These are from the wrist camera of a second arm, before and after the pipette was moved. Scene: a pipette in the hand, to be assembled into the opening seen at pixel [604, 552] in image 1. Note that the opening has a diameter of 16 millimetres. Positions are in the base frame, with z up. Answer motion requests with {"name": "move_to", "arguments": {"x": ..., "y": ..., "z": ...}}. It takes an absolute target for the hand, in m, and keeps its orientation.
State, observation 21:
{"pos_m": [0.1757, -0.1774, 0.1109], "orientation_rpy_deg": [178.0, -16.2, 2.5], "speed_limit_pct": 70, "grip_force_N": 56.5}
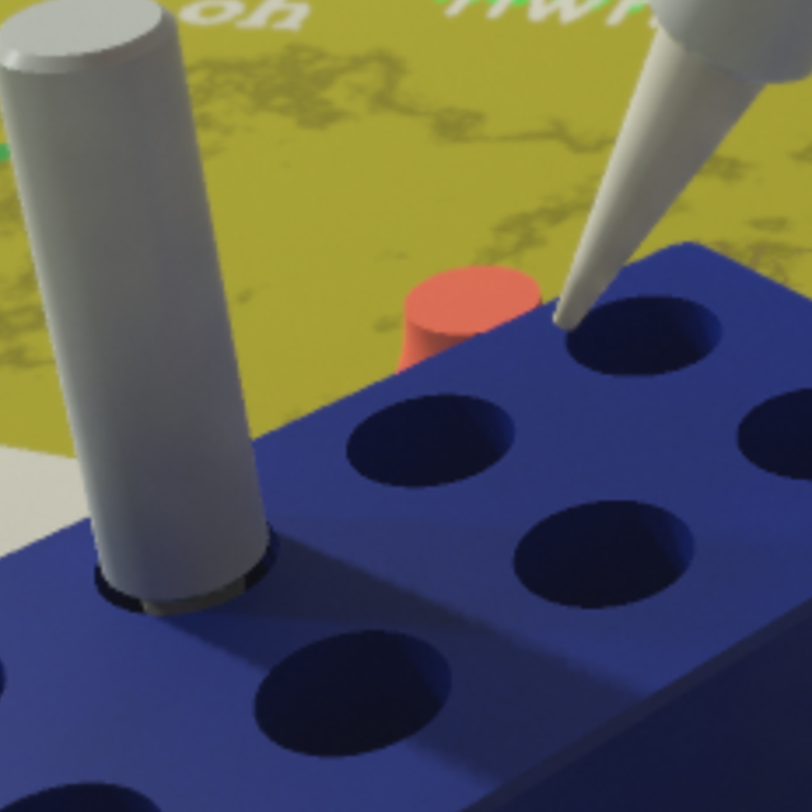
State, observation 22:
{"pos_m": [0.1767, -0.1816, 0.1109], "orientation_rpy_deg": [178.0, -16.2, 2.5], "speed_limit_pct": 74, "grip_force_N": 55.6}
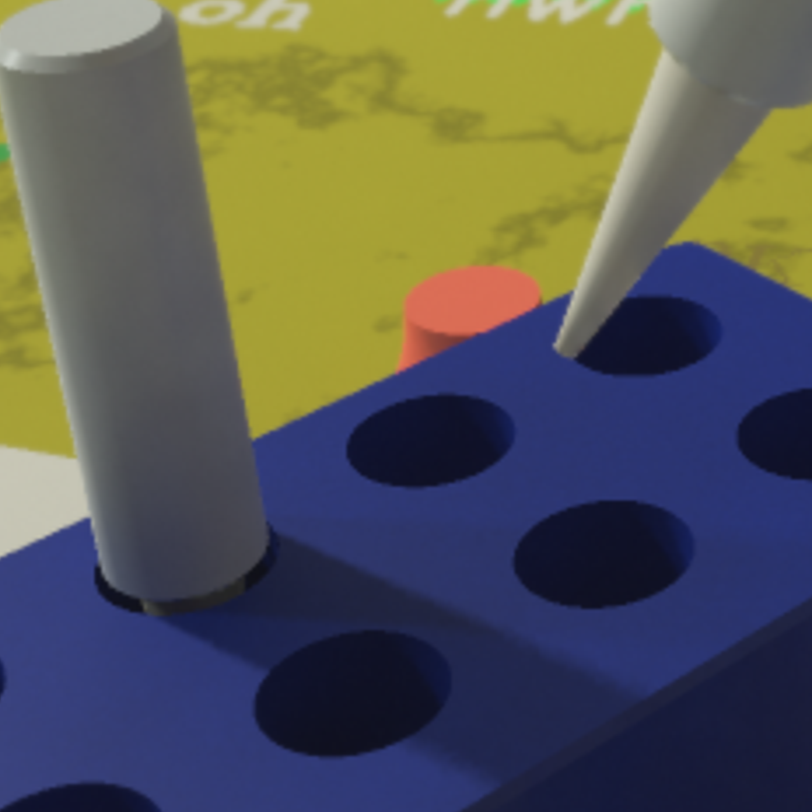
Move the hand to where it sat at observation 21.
{"name": "move_to", "arguments": {"x": 0.1757, "y": -0.1774, "z": 0.1109}}
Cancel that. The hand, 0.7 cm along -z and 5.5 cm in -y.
{"name": "move_to", "arguments": {"x": 0.1767, "y": -0.2366, "z": 0.1039}}
